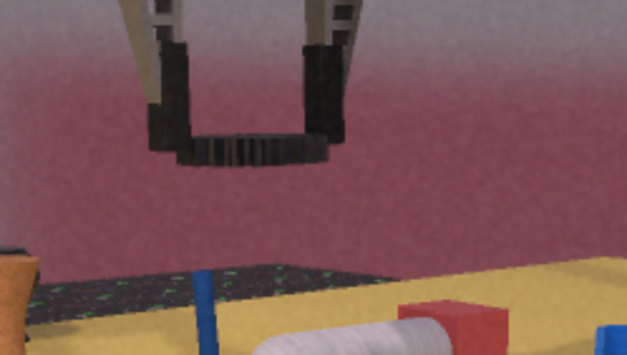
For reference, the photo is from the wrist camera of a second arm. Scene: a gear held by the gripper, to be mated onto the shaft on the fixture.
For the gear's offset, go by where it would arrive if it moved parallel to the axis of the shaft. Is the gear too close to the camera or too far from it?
Too far
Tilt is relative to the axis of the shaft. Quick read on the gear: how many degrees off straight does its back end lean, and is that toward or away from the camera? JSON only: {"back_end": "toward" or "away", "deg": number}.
{"back_end": "away", "deg": 2}
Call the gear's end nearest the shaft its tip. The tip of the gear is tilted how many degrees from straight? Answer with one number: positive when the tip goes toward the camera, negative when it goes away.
+2°
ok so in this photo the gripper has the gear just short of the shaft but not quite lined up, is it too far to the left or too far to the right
too far to the right
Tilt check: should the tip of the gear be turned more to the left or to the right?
right
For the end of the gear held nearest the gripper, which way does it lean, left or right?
right
